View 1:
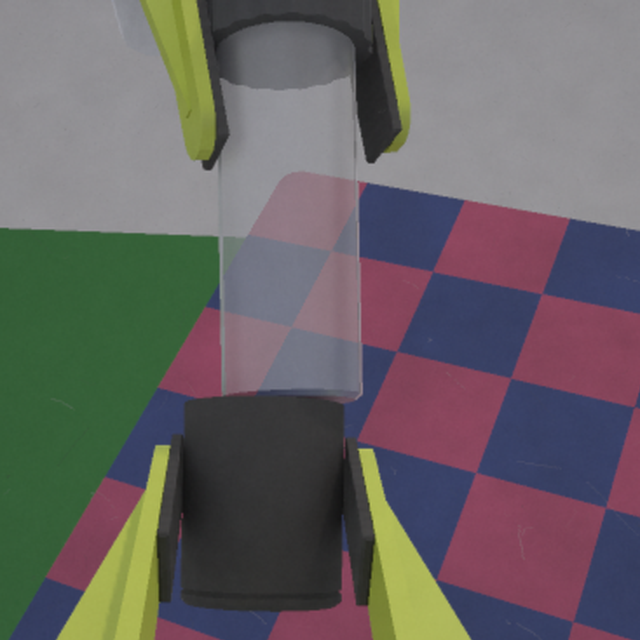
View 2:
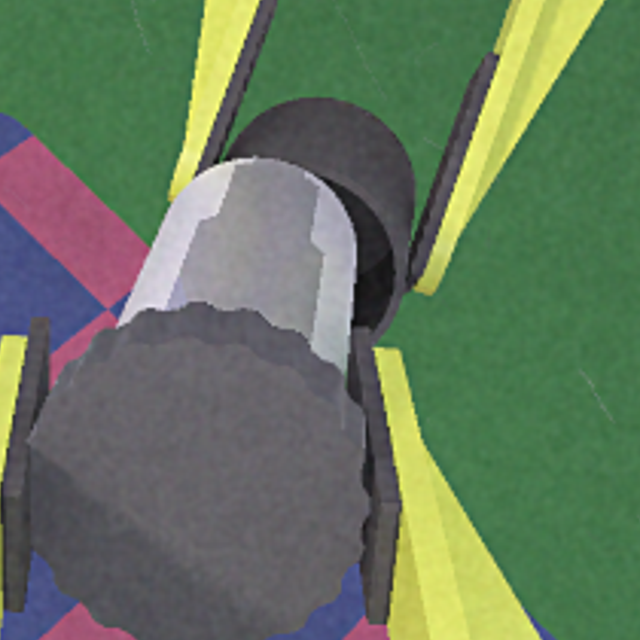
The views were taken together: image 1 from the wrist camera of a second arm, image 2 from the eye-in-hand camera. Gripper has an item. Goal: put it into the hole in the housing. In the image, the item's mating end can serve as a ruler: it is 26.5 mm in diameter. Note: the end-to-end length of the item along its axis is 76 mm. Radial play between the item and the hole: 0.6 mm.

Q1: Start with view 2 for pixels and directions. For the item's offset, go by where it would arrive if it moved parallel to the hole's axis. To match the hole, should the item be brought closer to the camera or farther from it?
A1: Farther
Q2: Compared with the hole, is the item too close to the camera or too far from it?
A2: Too close
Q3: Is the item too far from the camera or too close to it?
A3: Too close to the camera, by 1.3 mm.
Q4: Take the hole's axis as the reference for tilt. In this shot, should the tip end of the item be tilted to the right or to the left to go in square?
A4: It should be tilted to the right.
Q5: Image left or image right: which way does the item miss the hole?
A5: Image left
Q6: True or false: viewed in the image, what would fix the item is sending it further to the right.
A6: True
